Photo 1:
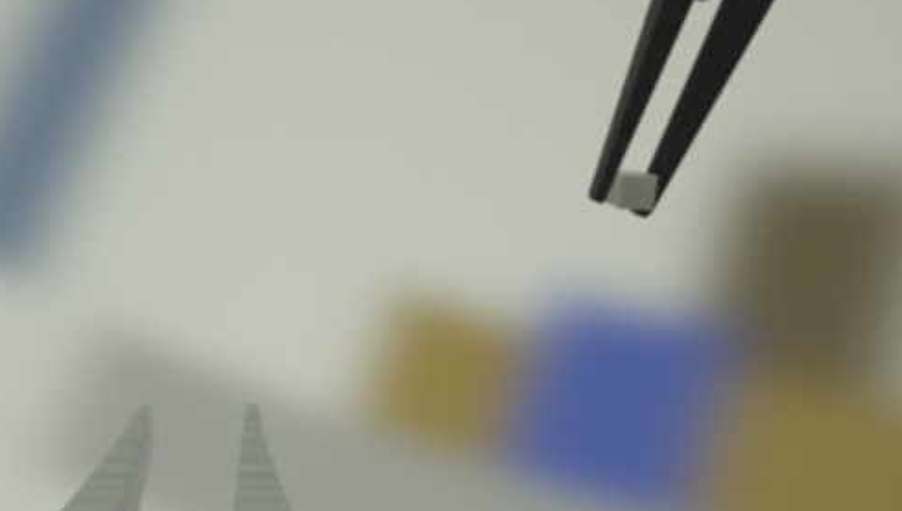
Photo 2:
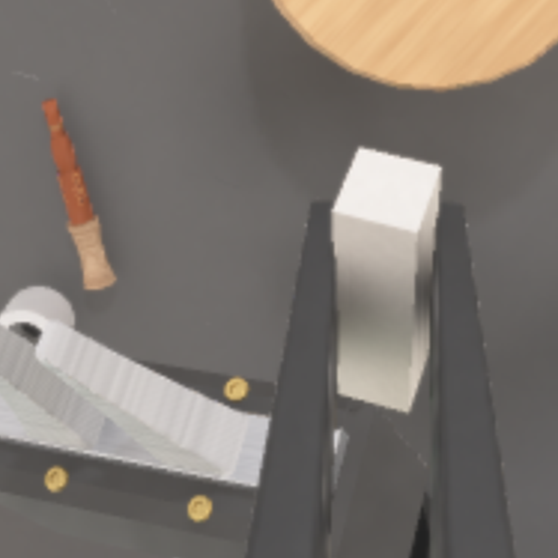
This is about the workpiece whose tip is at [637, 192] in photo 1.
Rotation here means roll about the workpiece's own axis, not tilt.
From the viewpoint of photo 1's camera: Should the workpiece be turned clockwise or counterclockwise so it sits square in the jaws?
Clockwise
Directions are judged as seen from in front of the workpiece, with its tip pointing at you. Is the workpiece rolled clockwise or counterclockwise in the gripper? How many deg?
16 degrees counterclockwise
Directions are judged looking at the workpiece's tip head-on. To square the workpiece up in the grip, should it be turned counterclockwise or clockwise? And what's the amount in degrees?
16 degrees clockwise
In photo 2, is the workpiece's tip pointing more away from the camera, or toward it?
Away
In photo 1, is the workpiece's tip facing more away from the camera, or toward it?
Toward
